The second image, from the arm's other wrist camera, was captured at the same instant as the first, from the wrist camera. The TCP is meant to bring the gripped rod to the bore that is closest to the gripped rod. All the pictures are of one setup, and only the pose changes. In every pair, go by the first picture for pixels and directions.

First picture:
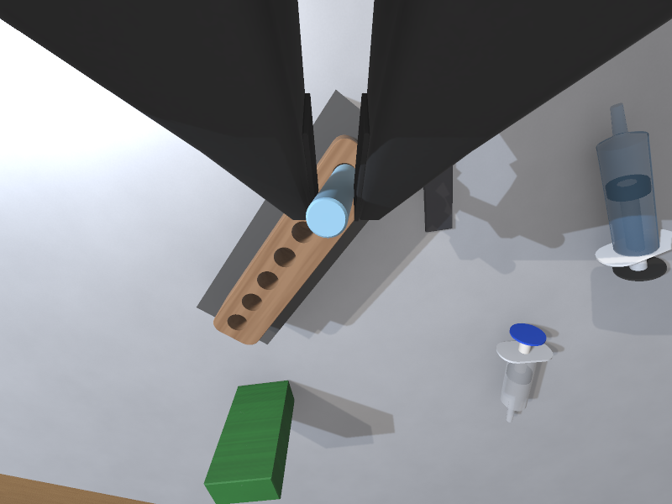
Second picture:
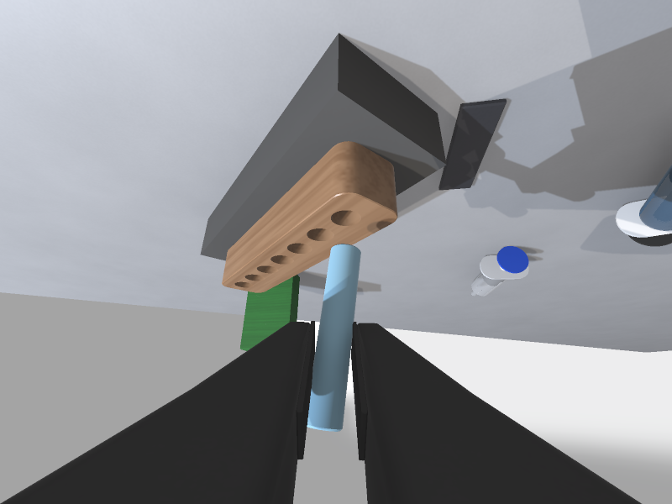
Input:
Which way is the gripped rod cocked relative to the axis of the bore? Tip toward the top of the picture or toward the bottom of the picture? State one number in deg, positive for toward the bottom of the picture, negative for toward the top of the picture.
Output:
+1

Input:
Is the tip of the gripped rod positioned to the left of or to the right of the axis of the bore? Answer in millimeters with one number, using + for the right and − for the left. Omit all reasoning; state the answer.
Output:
0
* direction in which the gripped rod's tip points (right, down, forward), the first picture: [0.11, -0.41, 0.90]

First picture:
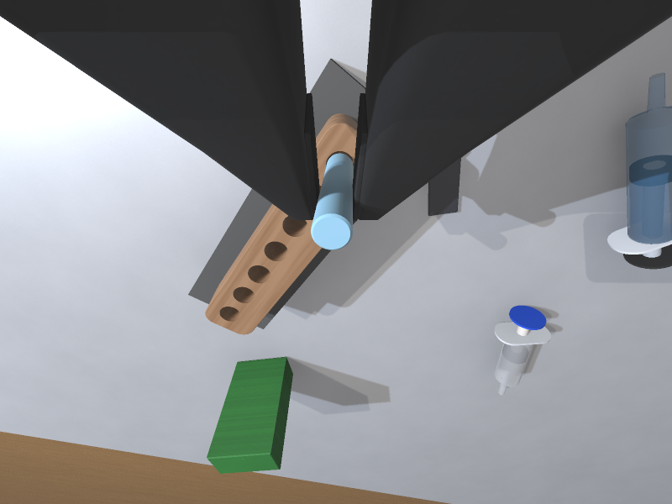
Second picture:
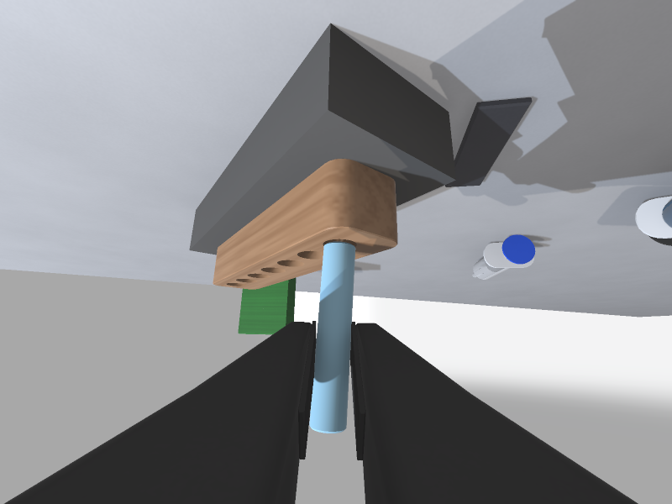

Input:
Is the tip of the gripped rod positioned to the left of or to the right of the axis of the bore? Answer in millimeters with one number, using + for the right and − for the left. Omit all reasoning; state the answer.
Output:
0
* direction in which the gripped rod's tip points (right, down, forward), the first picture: [0.05, -0.55, 0.83]

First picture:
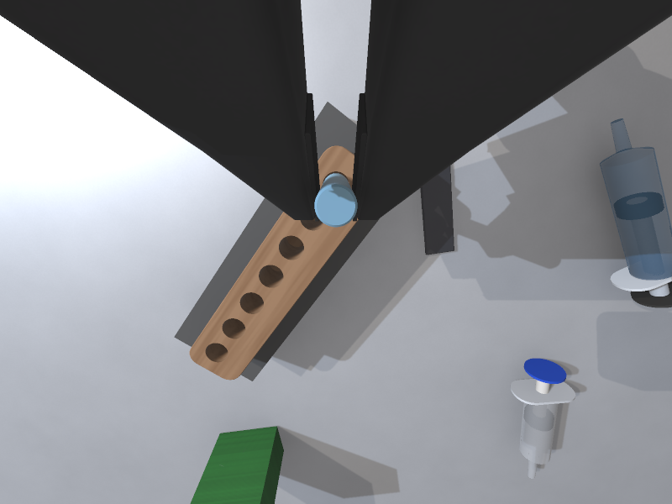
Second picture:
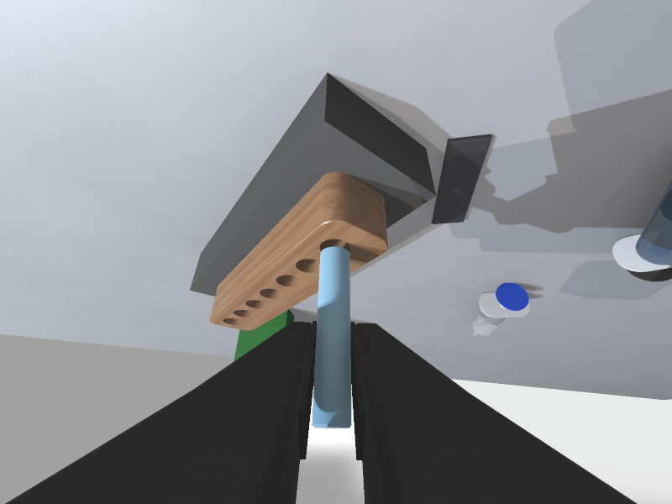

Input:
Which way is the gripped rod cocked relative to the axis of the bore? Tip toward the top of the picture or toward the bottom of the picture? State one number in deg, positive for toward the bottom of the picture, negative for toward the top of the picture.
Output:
0

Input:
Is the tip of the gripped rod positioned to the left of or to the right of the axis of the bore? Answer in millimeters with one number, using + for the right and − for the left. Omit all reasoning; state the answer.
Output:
0
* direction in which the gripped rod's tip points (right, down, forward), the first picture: [0.00, -0.30, 0.95]
